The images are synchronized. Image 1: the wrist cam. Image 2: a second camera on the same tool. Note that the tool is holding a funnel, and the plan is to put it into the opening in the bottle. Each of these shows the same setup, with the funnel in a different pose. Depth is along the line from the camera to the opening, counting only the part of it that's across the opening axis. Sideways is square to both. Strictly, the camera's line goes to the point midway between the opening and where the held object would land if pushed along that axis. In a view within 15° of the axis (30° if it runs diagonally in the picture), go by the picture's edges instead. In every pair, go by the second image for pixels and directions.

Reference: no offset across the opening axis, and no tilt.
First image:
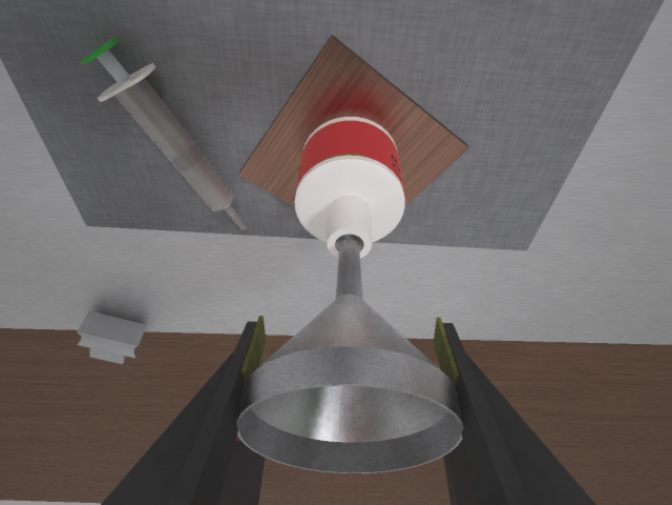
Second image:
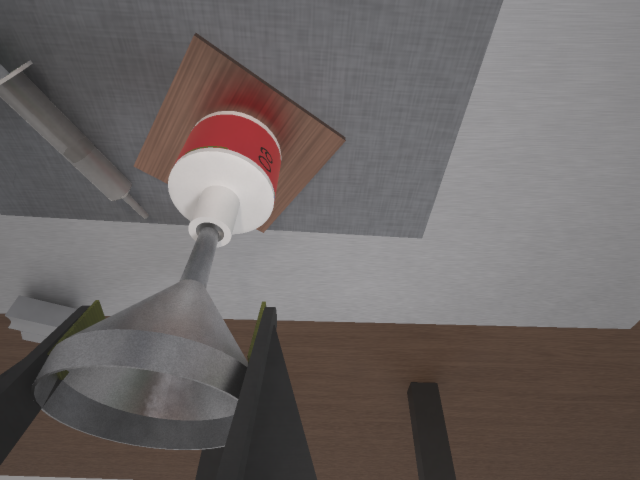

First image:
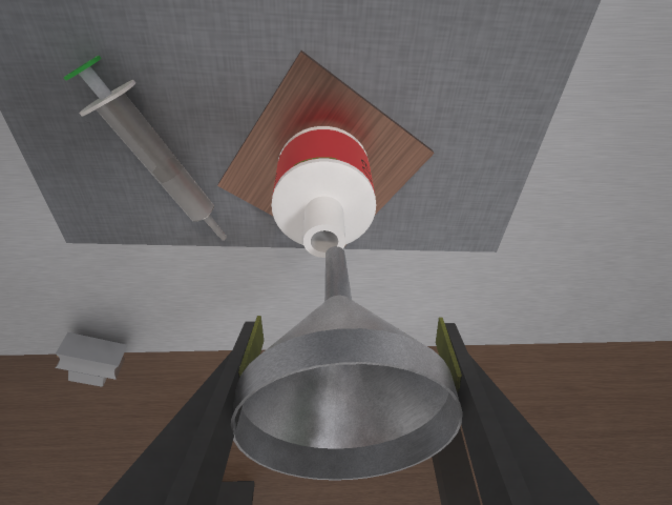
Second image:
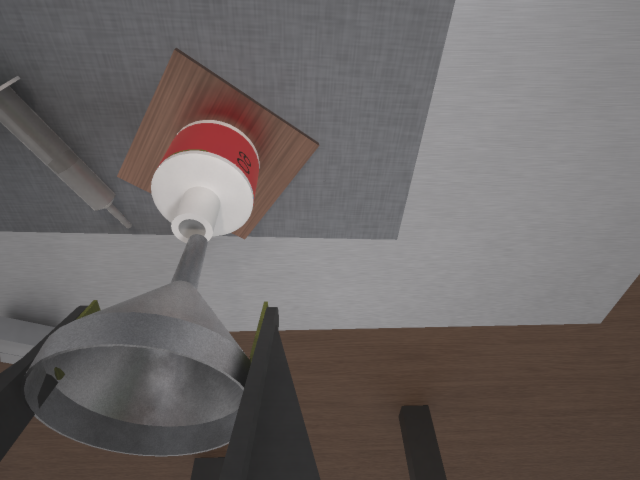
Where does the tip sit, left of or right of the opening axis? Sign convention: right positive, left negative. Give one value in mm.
4.2

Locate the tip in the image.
(198, 241)

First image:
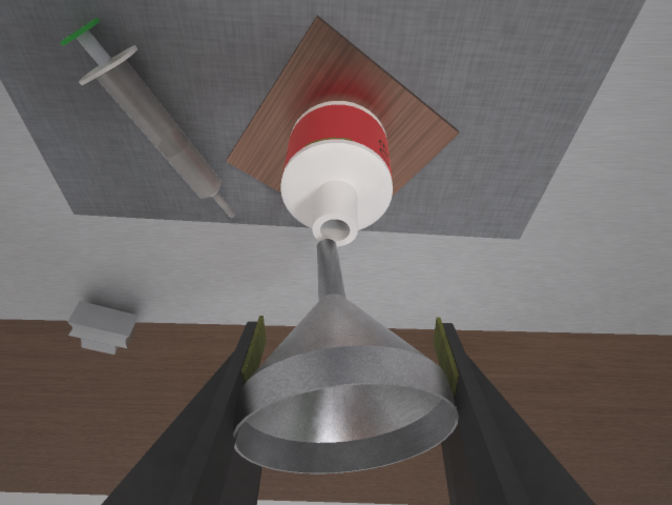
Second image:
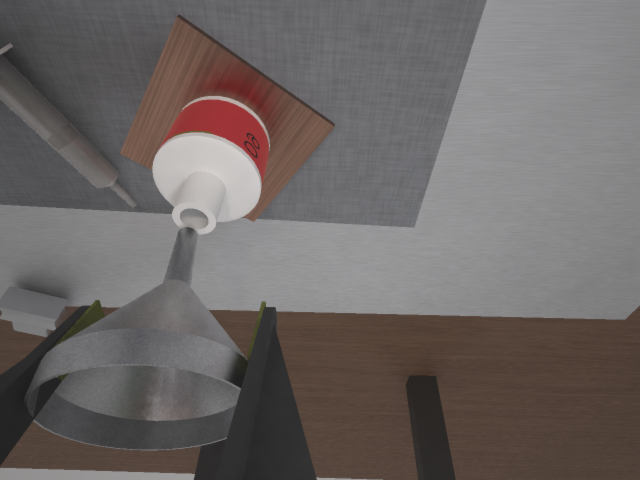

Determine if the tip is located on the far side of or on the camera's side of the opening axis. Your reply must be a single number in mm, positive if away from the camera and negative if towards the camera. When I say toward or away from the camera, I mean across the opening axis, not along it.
7.0

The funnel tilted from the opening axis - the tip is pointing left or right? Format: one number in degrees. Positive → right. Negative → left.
-6

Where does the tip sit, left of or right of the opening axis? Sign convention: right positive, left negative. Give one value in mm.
-0.3

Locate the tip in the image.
(188, 234)
